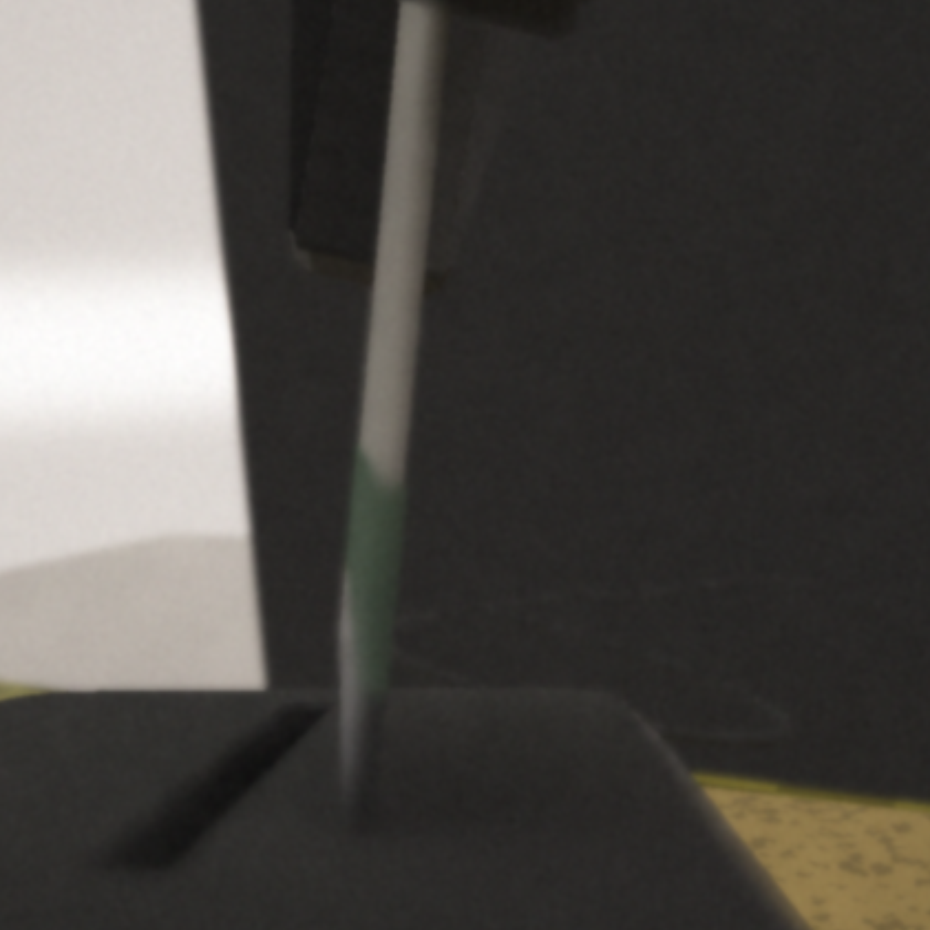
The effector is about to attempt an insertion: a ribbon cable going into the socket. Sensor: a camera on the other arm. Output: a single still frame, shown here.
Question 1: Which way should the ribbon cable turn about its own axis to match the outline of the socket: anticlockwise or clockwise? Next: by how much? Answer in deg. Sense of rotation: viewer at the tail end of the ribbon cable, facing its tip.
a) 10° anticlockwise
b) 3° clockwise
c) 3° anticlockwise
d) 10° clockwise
d
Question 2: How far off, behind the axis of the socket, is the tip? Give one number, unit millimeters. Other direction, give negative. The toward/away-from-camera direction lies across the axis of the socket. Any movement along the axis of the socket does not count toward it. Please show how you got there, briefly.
Tip at (350,704), socket at (246,759)
Gap along the axis ≈ 1.8 mm
Pushed straight in, it lands at (351,747)
Its miss has a component of 7.5 px away from the viewer
Scale that way ≈ 5.14 px/mm
Offset = 7.5 / 5.14 = 1.5 mm
Answer: 1.5
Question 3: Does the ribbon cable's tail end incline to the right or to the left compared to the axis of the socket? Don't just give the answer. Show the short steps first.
Tip at (350,704)
20 mm back along its center line: (399,189)
If it were straight, that would be at (341,201)
The difference has a component of 53.2 px to the right
At about 26.19 px/mm, that's 53.2 / 26.19 = 2.0 mm
Its tail end leans asin(2.0 / 20) = 6° that way, so its tip points to the left
Answer: Right
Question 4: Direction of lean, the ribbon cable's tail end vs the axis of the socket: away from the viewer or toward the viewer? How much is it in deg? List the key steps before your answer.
If it were straight, the ribbon cable would be seen about 81° from end-on
It's seen about 74° from end-on
Its tail end leans 81 - 74 = 7° toward the viewer, so its tip points away from the viewer
Answer: Toward, 7°
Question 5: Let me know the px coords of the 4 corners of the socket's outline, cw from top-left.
(84,867), (289,703), (329,703), (163,867)
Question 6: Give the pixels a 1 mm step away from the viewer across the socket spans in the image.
5.6
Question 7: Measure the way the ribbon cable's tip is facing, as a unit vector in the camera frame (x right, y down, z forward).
[-0.12, 0.98, 0.18]
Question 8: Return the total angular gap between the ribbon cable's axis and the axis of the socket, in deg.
9°
